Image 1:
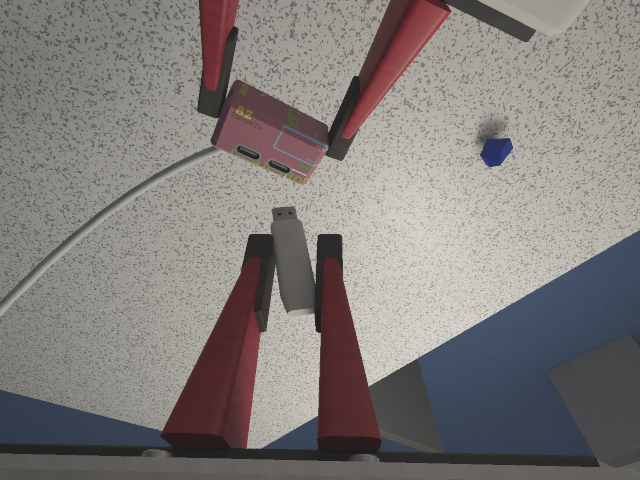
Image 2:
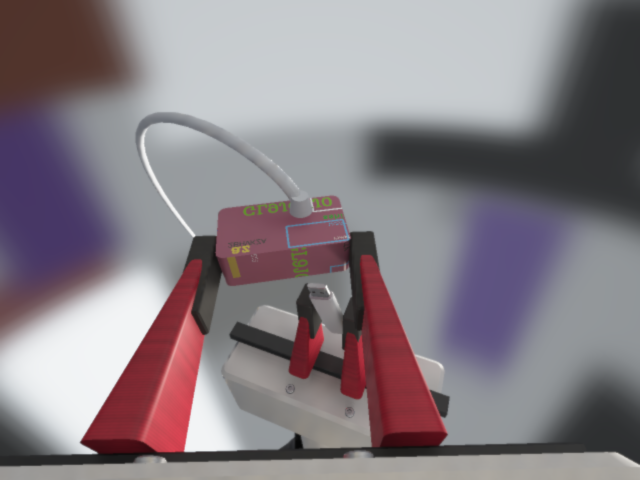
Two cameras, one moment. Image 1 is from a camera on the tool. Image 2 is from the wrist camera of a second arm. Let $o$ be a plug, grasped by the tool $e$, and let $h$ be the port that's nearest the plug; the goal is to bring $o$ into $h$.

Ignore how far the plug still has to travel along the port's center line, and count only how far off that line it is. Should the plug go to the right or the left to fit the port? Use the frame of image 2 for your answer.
It should go to the left.
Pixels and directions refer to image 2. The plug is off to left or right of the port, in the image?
Right
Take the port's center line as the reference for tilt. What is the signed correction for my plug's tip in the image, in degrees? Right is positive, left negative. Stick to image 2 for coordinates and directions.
14°
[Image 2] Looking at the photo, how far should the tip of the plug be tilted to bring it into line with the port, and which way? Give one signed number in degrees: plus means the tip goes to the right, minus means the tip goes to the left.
14°
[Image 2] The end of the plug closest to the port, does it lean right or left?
It leans left.
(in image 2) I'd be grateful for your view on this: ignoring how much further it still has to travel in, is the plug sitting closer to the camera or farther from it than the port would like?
closer
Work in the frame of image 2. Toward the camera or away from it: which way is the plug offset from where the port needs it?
Toward
